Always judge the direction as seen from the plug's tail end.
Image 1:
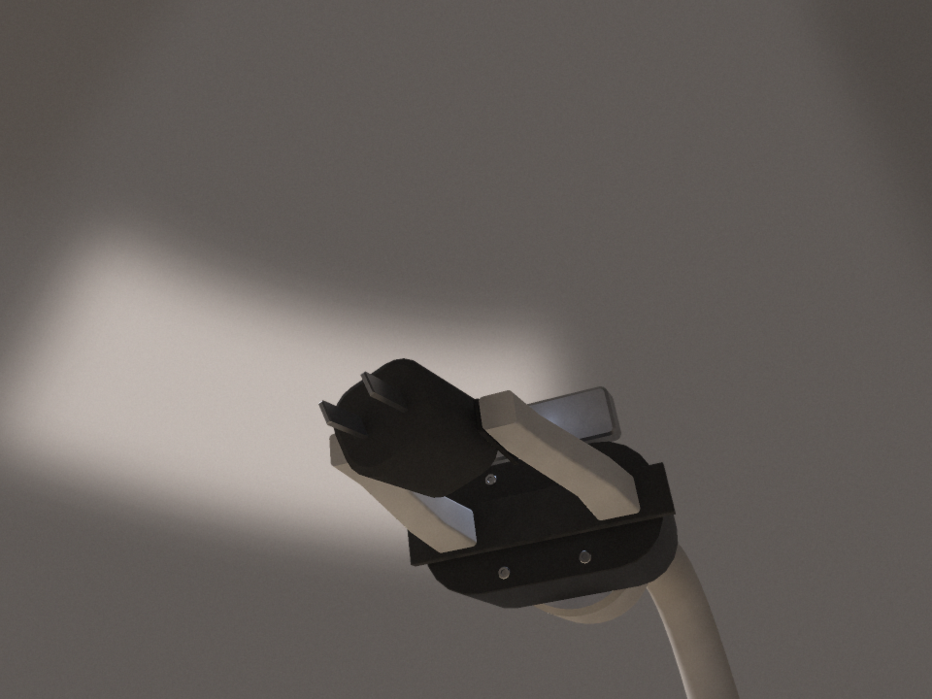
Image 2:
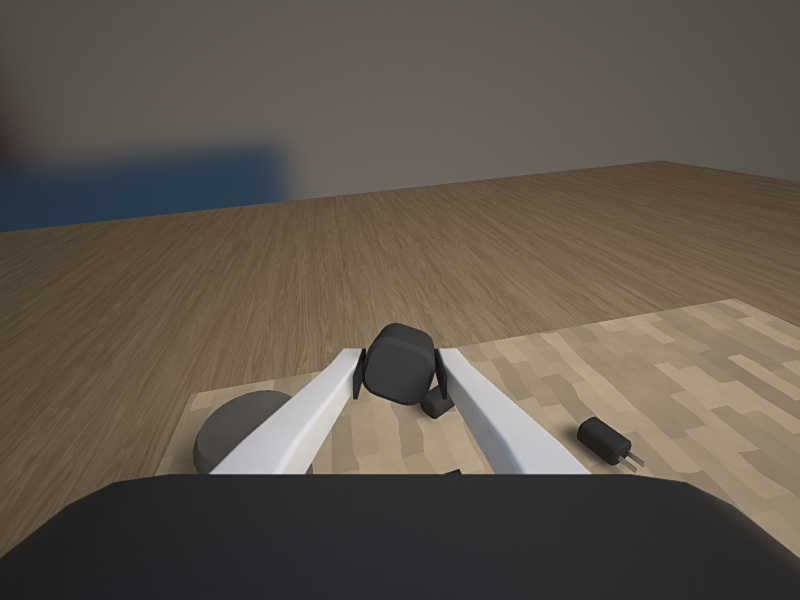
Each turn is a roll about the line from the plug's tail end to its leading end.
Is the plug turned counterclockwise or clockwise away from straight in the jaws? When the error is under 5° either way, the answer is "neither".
clockwise
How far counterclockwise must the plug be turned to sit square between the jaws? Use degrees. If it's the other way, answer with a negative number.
18
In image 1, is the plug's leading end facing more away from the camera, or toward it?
toward
